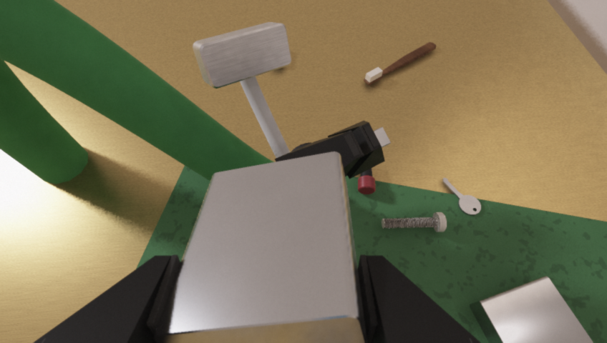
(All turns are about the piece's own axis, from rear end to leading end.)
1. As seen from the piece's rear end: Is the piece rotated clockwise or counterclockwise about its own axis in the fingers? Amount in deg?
counterclockwise, 13°
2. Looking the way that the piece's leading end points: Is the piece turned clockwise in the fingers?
no
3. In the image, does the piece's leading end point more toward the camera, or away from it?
away
